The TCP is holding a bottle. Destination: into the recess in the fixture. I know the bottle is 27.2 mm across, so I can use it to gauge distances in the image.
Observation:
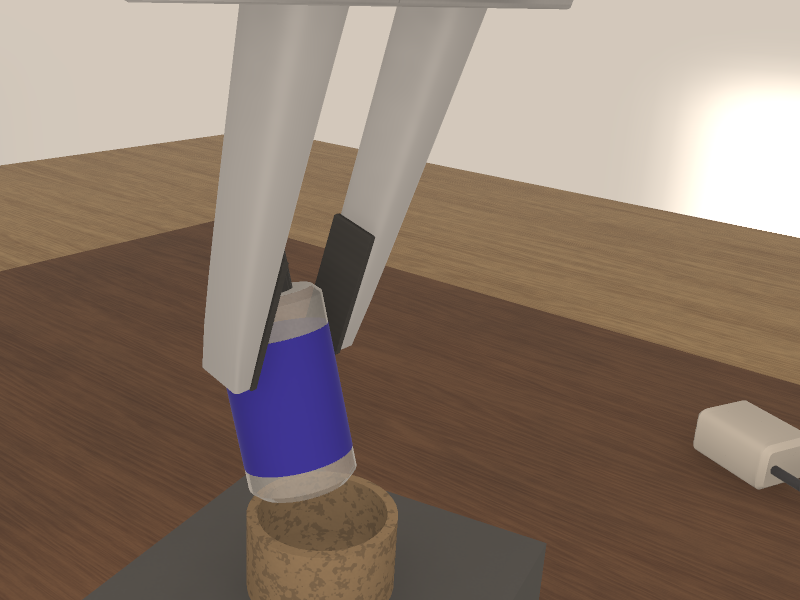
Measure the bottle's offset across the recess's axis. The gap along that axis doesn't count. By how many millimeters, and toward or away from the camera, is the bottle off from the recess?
2 mm toward the camera.
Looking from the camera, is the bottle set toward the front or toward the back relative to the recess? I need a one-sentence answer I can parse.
It is set toward the front.
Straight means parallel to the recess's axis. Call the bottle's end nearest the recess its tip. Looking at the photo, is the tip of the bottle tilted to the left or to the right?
To the right.
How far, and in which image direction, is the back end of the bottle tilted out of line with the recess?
12.6° to the left
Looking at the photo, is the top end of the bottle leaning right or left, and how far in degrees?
Left, 12.6°
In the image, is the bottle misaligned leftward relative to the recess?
Yes
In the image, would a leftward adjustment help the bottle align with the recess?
No
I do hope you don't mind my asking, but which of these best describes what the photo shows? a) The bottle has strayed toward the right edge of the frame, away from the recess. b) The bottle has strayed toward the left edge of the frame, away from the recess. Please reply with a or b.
b
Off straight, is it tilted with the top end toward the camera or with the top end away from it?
Top away
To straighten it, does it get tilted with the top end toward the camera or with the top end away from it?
Top toward
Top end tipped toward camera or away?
away
